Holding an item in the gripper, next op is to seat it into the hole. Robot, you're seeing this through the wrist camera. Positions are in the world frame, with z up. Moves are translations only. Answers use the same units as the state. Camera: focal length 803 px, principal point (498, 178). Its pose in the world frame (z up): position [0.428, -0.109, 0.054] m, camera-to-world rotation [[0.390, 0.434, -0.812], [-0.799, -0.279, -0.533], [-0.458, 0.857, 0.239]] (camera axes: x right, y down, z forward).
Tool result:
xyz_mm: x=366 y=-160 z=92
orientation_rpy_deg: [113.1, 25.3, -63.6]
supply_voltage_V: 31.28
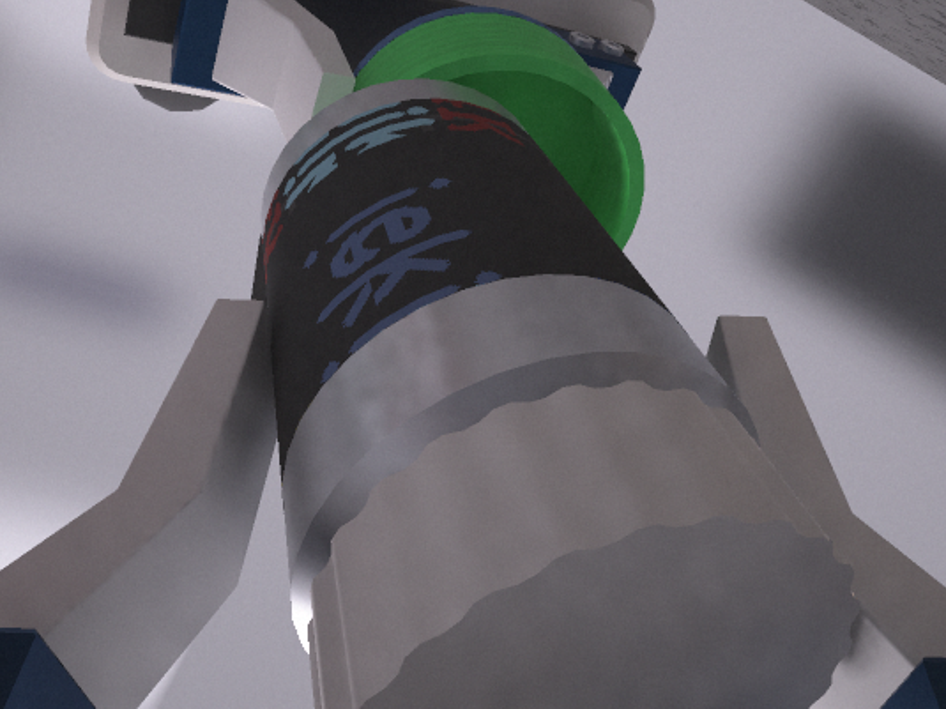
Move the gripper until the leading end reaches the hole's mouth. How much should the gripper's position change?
x=1 y=-13 z=-5
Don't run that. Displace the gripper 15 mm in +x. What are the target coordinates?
x=381 y=-160 z=92
